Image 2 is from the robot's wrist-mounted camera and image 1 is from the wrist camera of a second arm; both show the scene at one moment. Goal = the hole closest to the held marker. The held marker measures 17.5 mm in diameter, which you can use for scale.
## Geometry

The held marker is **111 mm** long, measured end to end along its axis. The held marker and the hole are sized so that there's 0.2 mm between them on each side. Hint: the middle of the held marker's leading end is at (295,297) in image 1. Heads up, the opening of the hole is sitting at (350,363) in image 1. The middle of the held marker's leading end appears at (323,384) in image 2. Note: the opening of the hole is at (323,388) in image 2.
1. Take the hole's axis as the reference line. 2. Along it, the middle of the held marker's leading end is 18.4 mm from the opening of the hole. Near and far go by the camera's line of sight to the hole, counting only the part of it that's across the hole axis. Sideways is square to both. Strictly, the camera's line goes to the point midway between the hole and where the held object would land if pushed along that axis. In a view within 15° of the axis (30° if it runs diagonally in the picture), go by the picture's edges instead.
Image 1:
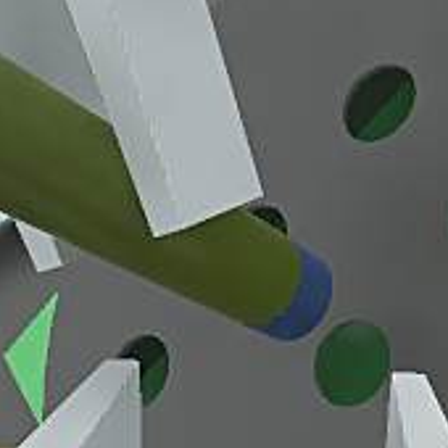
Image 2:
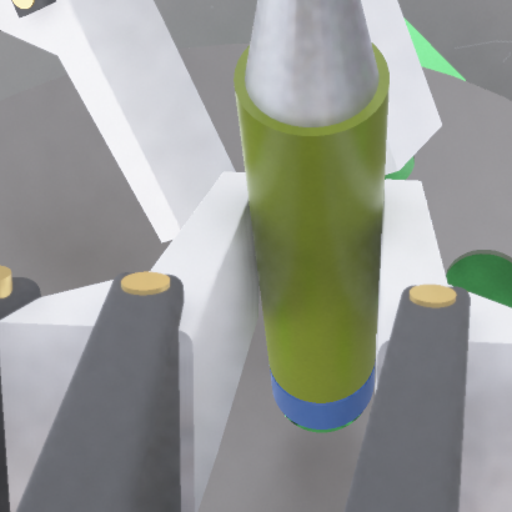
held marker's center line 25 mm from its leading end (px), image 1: (209,250)
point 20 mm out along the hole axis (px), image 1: (294,335)
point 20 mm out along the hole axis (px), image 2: (321,337)
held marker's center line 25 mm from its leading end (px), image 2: (320,310)
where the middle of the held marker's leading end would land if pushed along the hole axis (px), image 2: (324,428)
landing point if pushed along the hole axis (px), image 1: (346,325)
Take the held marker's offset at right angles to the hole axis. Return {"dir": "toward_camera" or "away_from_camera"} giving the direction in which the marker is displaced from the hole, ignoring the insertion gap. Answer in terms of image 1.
{"dir": "away_from_camera"}
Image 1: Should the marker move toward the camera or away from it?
toward
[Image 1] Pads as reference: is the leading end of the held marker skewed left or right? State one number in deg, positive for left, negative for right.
0
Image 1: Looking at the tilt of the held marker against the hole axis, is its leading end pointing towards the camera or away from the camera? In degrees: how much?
0°
